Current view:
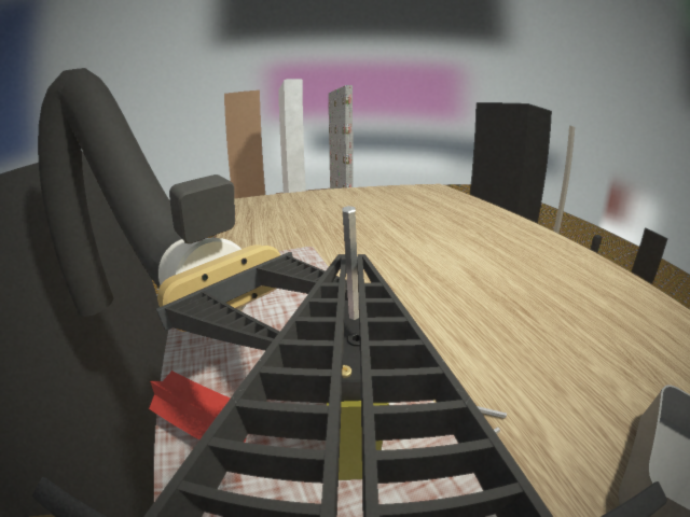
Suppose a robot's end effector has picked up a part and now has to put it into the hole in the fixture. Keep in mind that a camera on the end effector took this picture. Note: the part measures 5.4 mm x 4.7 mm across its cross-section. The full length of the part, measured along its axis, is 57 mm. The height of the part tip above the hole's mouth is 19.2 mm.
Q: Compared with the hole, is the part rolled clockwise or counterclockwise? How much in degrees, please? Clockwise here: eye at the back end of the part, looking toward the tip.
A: Unclear from this view: probably between 13° clockwise and 25° counterclockwise. I'd look again from closer, or from another side.

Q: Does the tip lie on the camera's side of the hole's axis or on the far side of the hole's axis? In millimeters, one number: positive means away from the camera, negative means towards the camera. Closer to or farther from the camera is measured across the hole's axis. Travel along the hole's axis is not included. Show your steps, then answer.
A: Tip at [354, 316], hole at [357, 337]
Gap along the axis ≈ 19.2 mm
Pushed straight in, it lands at [353, 345]
Its miss has a component of 8.0 px towards the camera
Scale that way ≈ 1.25 px/mm
Offset = 8.0 / 1.25 = 6.4 mm
Answer: -6.4

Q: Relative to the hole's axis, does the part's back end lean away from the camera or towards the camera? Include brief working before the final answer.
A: If it were straight, the part would be seen about 54° from end-on
It's seen about 43° from end-on
Its back end leans 54 - 43 = 11° towards the camera, so its tip points away from the camera
Answer: towards

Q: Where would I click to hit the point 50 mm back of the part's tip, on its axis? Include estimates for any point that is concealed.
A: [349, 224]

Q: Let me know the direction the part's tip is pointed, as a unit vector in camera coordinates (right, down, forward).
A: [0.05, 0.81, 0.59]

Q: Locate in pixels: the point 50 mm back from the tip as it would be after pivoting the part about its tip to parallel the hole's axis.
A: [354, 214]

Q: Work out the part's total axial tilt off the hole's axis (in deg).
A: 11°
